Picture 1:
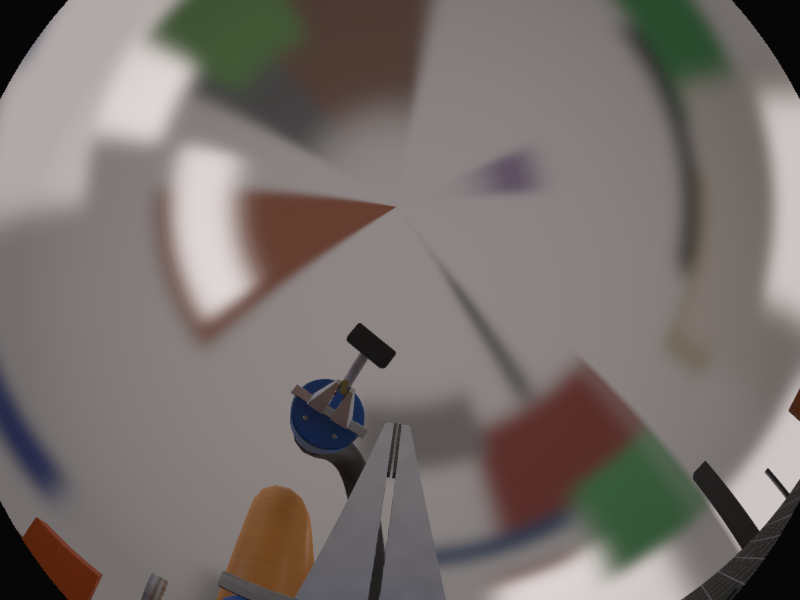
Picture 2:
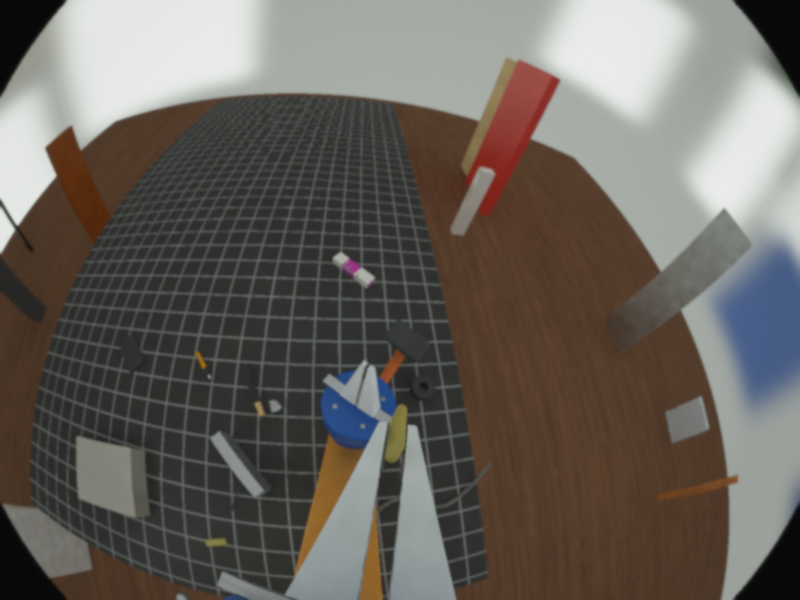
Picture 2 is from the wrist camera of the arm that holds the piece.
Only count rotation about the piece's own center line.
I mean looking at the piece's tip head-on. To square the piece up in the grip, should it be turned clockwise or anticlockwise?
clockwise
